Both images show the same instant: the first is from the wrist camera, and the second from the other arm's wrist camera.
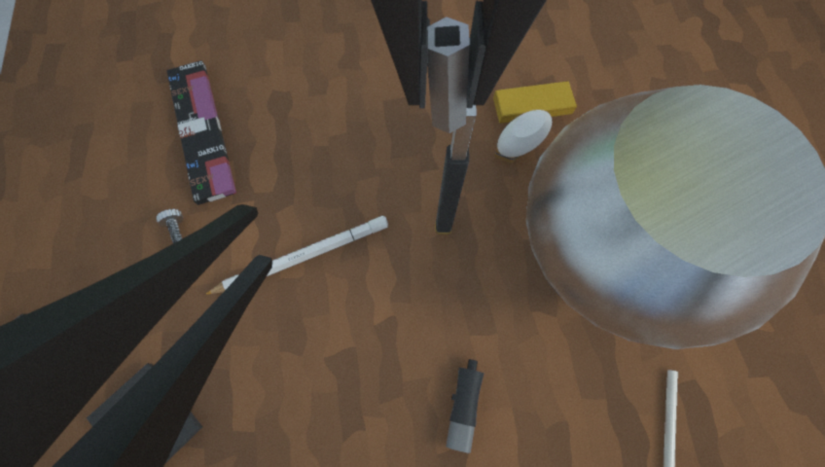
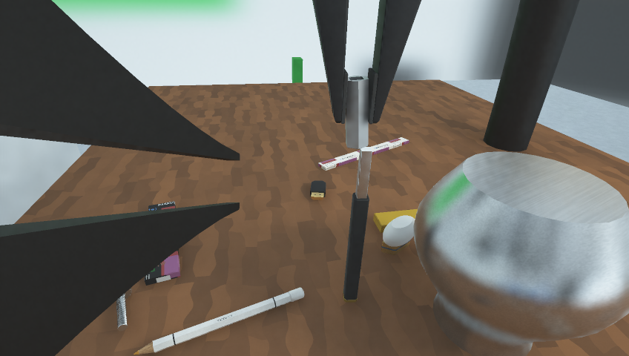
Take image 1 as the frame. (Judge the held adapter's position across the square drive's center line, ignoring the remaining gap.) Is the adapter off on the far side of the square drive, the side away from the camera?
No

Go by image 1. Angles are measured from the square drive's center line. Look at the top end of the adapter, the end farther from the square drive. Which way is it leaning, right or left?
Left

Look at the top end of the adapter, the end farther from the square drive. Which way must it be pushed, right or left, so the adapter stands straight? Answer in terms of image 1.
Right

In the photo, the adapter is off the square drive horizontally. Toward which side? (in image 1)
The left side

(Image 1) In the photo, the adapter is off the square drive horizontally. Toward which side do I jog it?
The right side

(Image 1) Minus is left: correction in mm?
5.8 mm
